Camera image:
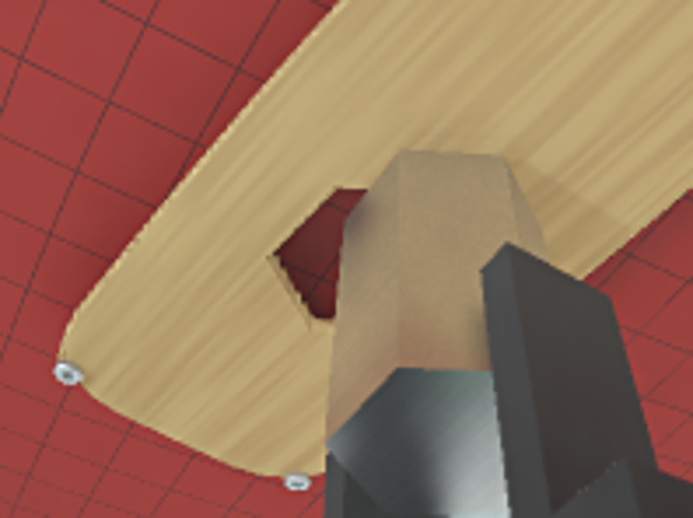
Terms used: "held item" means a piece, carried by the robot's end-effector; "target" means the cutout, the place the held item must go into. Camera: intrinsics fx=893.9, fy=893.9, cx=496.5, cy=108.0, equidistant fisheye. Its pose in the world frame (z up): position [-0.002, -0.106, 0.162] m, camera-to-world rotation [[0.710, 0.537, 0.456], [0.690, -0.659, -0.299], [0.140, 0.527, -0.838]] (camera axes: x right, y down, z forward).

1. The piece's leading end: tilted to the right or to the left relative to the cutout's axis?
right

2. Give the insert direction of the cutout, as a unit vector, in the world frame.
[0.00, 0.00, -1.00]

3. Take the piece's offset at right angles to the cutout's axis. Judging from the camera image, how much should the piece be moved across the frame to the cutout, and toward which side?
11.4 mm toward the left

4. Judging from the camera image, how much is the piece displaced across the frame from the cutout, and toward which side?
11.4 mm toward the right

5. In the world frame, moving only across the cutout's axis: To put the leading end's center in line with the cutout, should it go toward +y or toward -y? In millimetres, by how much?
-y, 15.4 mm

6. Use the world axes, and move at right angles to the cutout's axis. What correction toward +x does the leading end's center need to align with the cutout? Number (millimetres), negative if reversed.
-0.8

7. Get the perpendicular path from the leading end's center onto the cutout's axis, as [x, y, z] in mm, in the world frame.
[-0.8, -15.4, 0.0]

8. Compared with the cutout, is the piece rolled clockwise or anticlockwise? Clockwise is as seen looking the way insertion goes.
anticlockwise

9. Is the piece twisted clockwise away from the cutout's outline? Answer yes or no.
No

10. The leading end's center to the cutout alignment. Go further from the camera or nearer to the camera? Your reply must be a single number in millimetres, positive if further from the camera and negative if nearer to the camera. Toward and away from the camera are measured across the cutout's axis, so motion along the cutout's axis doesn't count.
10.3

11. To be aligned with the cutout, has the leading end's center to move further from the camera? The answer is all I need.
yes

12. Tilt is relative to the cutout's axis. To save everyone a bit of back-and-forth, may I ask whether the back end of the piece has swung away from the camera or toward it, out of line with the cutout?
Toward

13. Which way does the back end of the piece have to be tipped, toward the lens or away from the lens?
Away from the lens
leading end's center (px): (444, 226)
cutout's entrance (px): (377, 269)
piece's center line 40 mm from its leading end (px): (455, 415)
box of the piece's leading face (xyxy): [350, 149, 537, 293]
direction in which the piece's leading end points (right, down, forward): [-0.08, -0.47, 0.88]
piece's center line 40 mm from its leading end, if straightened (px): (475, 428)
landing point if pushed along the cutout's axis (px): (442, 215)
